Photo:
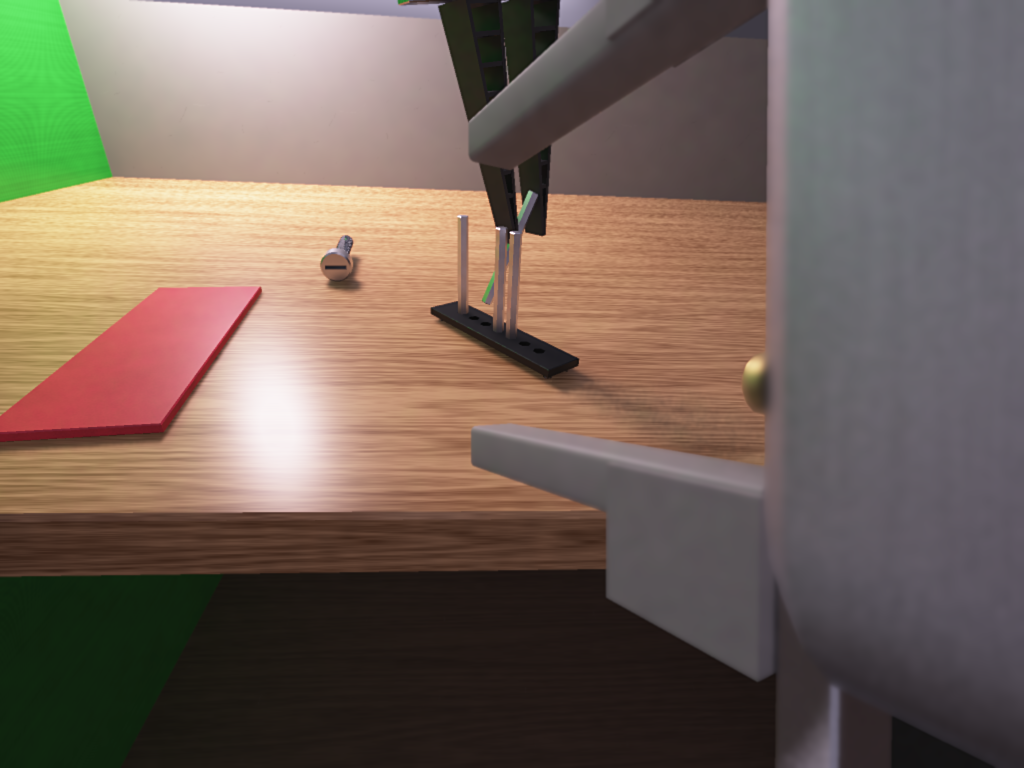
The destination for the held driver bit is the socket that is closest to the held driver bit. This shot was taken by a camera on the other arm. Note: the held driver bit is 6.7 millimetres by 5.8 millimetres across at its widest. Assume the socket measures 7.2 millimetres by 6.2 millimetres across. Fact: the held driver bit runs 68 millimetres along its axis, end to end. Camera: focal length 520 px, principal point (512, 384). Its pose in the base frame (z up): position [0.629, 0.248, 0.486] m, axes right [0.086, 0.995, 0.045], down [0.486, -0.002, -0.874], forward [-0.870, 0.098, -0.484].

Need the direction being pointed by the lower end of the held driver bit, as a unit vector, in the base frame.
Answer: [0.09, -0.38, -0.92]
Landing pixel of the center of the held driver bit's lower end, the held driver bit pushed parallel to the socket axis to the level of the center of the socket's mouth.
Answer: (485, 323)
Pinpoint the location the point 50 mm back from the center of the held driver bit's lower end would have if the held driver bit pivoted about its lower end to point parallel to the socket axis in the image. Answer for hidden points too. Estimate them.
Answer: (488, 216)
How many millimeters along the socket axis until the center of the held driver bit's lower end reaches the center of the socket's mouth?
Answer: 13.5 mm
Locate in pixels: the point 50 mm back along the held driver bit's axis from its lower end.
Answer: (521, 222)
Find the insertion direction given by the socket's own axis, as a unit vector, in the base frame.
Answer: [0.00, 0.00, -1.00]
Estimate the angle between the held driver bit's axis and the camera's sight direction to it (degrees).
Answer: 78 deg
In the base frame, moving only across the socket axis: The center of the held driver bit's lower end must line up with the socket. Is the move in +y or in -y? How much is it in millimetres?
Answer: 0.0 mm
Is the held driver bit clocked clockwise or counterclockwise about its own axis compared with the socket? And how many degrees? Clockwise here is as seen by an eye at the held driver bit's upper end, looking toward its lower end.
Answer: Can't tell exactly from this view: somewhere between 26 deg clockwise and 16 deg counterclockwise. I'd look again from closer, or from another side.
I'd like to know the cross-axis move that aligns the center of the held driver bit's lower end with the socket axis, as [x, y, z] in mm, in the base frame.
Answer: [0.2, 0.0, 0.0]
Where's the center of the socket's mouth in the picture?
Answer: (485, 324)
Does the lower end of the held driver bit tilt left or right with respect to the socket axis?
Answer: Left
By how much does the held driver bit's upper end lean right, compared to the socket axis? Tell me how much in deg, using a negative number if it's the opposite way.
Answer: 22
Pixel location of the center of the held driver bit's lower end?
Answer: (486, 302)
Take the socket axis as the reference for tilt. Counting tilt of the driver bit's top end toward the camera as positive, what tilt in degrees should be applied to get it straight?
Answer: 7°
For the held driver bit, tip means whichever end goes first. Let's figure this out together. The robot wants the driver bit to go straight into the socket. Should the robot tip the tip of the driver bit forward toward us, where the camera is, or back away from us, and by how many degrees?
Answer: Back away from us, 7 degrees.
